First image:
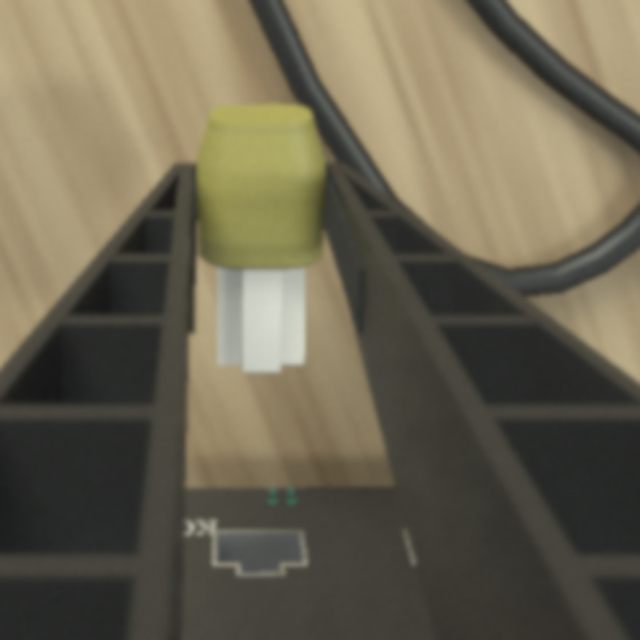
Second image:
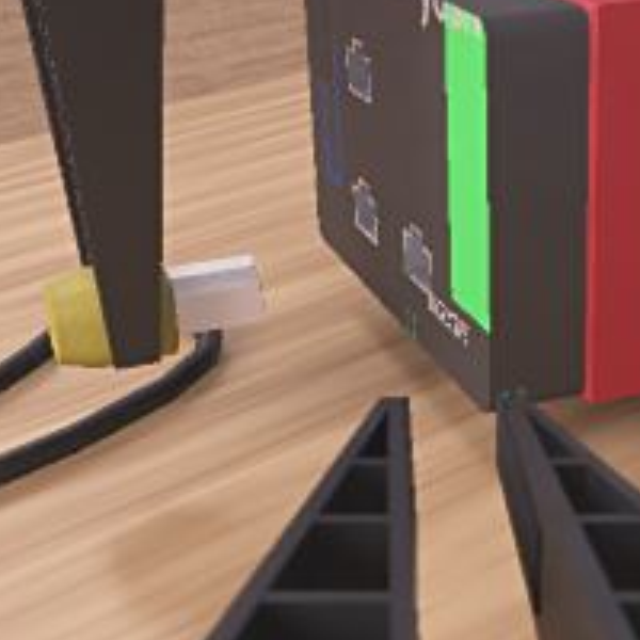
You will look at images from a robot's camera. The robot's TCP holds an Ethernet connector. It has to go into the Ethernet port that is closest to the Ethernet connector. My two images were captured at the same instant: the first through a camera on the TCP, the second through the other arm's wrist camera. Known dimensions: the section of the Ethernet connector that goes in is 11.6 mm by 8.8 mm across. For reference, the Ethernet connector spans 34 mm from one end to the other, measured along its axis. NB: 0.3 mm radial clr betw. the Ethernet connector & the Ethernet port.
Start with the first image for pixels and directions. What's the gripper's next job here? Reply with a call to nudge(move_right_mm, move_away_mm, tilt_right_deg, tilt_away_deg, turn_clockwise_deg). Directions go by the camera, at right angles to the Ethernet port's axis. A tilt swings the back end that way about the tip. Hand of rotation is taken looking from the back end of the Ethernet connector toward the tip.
nudge(0.1, 0.0, 0, 0, 0)
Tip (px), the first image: (259, 355)
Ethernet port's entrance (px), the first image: (258, 547)
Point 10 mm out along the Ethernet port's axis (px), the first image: (259, 484)
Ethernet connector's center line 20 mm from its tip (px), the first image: (260, 216)
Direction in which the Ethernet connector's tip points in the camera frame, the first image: [0.01, 0.98, 0.19]
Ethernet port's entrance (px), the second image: (417, 262)
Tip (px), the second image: (254, 289)
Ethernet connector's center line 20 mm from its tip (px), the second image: (138, 309)
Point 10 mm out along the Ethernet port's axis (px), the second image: (363, 271)
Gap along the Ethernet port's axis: 29.4 mm
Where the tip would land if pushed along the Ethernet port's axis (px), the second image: (417, 262)
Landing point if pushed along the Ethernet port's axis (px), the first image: (258, 547)
